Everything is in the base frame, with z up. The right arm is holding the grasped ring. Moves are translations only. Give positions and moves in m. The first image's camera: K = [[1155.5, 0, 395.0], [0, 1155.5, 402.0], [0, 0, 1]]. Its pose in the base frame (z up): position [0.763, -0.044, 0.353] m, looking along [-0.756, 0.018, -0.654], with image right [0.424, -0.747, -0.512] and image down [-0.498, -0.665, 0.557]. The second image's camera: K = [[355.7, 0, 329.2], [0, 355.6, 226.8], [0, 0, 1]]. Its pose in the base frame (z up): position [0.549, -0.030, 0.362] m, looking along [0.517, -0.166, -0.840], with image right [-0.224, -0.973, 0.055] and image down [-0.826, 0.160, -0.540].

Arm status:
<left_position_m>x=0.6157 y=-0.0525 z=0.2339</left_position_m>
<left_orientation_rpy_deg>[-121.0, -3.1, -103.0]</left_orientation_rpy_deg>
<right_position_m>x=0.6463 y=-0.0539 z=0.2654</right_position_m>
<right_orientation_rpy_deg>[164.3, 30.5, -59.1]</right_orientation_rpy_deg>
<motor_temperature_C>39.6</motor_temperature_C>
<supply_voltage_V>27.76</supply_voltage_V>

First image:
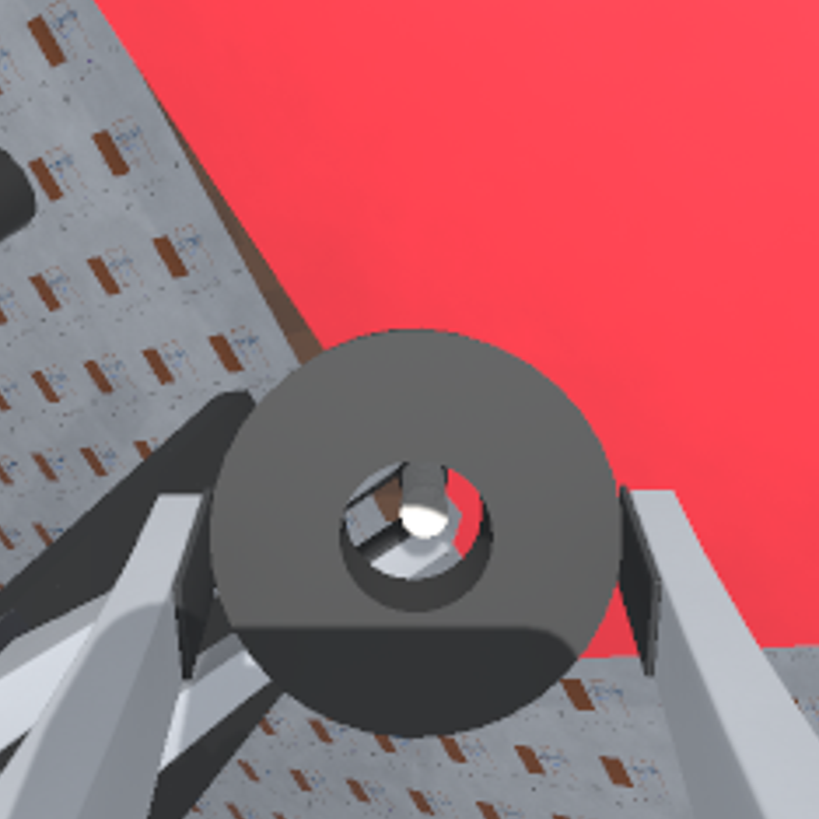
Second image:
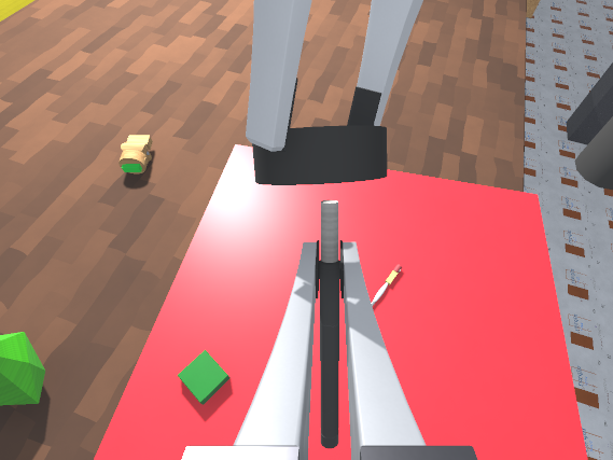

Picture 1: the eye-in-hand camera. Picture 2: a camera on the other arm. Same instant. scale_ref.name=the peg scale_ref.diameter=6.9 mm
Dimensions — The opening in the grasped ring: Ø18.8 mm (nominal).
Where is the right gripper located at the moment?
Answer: x=0.6463 y=-0.0539 z=0.2654

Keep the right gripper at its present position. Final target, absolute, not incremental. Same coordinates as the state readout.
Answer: x=0.6463 y=-0.0539 z=0.2654
